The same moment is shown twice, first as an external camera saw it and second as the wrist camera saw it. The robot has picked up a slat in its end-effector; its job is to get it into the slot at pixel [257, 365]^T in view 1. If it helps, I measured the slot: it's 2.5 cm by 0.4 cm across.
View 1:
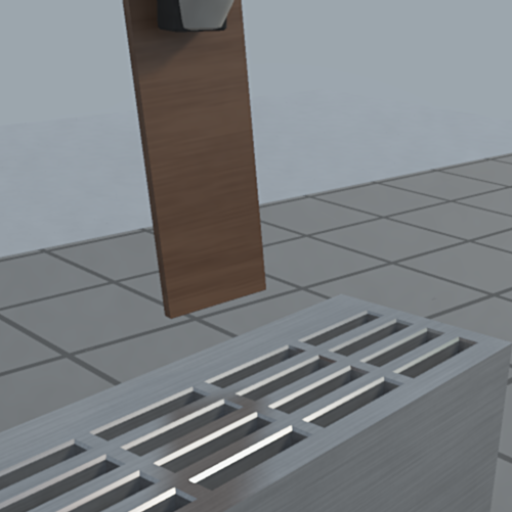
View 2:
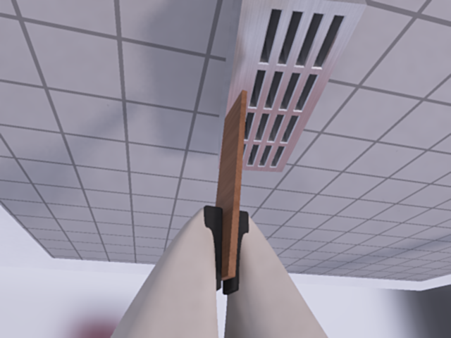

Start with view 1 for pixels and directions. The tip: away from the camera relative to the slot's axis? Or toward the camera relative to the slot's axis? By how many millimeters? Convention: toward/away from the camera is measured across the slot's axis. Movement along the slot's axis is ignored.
away, 7.2 mm

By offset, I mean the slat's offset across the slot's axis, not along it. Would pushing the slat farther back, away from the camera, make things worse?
Yes

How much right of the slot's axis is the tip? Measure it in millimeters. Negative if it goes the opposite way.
-8.4

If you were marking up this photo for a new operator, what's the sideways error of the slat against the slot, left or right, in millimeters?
Left, 8.4 mm

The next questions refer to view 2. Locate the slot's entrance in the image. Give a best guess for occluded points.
(256, 90)

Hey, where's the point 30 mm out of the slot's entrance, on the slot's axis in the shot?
(260, 138)

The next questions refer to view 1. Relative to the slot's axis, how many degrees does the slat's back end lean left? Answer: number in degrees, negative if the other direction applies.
5

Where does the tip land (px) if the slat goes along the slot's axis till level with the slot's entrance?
(217, 351)

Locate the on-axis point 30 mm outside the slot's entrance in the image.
(258, 223)

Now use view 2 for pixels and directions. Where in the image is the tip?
(235, 105)

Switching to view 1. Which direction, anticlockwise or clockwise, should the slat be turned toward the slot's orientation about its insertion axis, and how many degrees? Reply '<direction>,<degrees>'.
anticlockwise,14

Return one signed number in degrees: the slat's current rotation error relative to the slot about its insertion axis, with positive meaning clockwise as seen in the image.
14

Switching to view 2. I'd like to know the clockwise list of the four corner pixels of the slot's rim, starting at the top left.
(257, 70), (266, 71), (256, 107), (248, 107)

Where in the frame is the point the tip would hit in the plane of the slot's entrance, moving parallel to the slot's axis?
(235, 89)

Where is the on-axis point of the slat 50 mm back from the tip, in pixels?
(226, 202)

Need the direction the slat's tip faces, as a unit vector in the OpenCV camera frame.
[0.09, -0.87, 0.48]

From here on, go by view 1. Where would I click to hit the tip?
(216, 303)

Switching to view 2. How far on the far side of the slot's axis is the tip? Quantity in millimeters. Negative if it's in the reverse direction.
-1.8
